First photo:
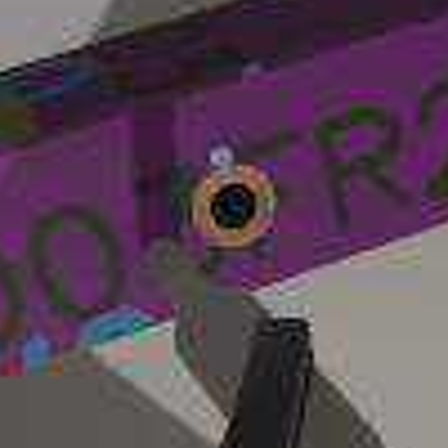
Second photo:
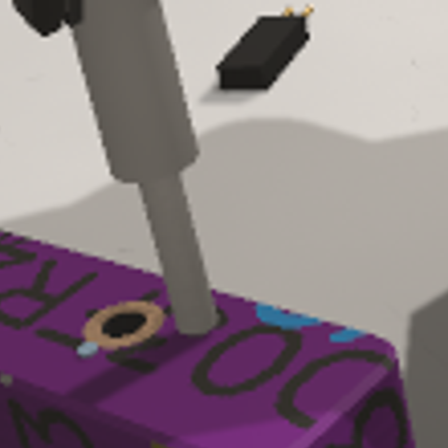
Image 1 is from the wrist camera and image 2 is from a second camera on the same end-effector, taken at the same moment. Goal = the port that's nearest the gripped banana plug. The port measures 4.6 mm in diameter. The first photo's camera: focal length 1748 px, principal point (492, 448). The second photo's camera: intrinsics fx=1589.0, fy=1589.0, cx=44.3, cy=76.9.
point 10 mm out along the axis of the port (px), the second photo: (100, 236)

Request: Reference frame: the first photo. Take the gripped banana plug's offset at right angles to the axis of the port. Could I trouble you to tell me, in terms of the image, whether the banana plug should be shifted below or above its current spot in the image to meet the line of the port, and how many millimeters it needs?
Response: Above, 3.8 mm

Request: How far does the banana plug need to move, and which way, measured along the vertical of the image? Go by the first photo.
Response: 3.8 mm toward the top

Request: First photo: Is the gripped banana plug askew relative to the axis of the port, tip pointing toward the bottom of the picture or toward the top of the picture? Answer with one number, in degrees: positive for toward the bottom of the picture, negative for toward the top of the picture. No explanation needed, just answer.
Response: 0
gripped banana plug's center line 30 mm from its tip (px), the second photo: (122, 42)
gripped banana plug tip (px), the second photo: (199, 328)

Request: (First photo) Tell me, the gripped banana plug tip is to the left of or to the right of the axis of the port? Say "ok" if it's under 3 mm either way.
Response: left

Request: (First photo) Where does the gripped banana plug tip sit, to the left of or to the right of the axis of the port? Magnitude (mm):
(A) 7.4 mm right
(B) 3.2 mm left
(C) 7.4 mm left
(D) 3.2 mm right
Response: C
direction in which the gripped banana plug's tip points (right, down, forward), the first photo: [-0.43, -0.44, 0.79]

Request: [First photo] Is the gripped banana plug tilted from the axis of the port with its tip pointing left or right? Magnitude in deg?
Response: left, 1°
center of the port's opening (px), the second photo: (123, 324)
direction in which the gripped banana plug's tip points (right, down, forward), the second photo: [0.26, 0.90, 0.34]
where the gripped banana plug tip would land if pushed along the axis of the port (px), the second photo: (199, 329)
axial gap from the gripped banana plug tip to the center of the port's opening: 0.2 mm
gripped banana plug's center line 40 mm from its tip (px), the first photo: (313, 444)
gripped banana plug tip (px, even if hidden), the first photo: (161, 257)
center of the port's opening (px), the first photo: (233, 206)
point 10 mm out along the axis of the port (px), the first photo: (266, 243)
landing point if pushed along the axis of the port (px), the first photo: (160, 256)

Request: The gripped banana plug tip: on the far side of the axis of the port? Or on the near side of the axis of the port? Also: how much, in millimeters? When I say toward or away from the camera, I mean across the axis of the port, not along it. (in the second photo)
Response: near side, 4.5 mm
